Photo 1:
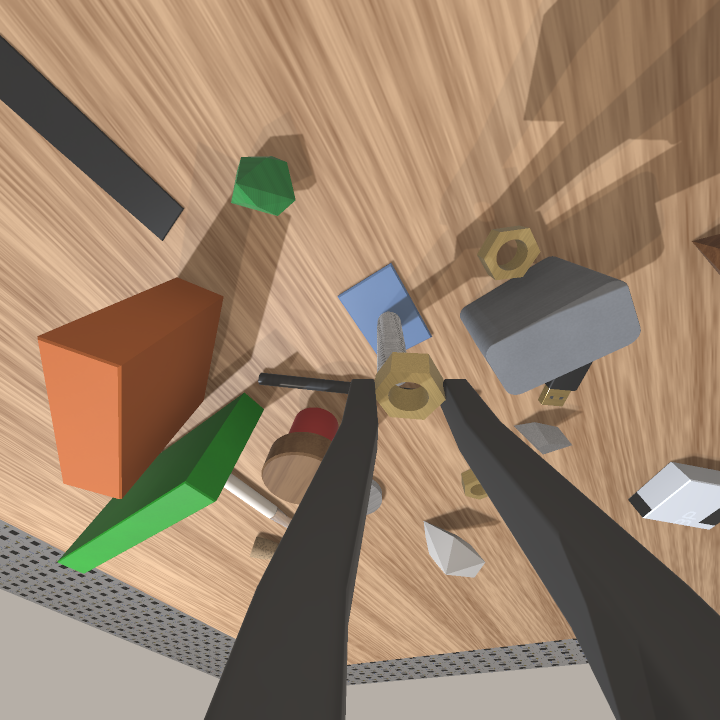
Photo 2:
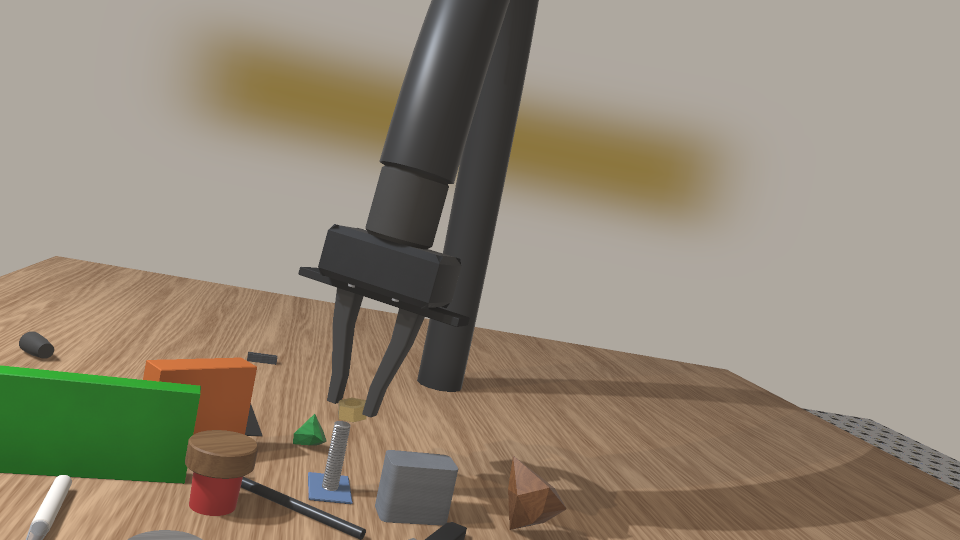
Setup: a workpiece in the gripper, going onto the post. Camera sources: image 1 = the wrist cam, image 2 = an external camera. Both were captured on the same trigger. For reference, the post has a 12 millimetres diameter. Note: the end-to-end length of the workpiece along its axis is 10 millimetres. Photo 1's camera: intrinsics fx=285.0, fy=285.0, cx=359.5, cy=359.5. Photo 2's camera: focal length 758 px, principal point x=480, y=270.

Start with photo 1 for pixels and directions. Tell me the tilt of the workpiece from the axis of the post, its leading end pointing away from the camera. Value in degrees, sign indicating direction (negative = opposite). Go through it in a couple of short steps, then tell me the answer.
If it were straight, the workpiece would be seen about 34° from end-on
It's seen about 40° from end-on
Its tail end leans 40 - 34 = 6° away from the camera, so its leading end points towards the camera
Final answer: -6

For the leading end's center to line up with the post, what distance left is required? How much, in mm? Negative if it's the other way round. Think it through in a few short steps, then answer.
Leading end at x=408, y=375, post at x=393, y=374
Gap along the axis ≈ 5.8 mm
Pushed straight on, it lands at x=407, y=366
Its miss has a component of 14.8 px right
Scale that way ≈ 2.84 px/mm
Offset = 14.8 / 2.84 = 5.2 mm
Final answer: 5.2

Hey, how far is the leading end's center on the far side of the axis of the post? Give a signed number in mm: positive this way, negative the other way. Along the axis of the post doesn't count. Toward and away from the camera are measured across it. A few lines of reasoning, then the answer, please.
Photo 1: leading end at x=408, y=375, post at x=393, y=374
Photo 2: leading end at x=352, y=416, post at x=342, y=423
Let g be the gap along the axis, d the offset away from photo 1's camera, and s the offset to the right in photo 1
s ≈ 5.2 mm
In photo 1 it looks 0.9 mm out along the axis: 0.55 g + 0.83 d - 0.04 s = 0.9
In photo 2 it looks 5.8 mm out along the axis: 0.95 g - 0.31 d - 0.08 s = 5.8
Solving: g = 5.7 mm, d = -2.5 mm
Final answer: -2.5
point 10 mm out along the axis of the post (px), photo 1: x=394, y=391
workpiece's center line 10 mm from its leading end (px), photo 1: x=408, y=396
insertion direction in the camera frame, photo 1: [0.05, -0.51, 0.86]
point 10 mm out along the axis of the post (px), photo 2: x=345, y=410
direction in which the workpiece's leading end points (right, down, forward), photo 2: [-0.07, 0.98, 0.17]
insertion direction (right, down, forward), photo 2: [-0.21, 0.97, 0.10]
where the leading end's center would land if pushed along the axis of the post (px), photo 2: x=350, y=424

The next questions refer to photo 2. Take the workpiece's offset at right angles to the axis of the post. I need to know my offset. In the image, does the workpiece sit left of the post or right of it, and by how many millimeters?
Right of it, 5.7 mm

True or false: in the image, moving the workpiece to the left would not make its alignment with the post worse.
True
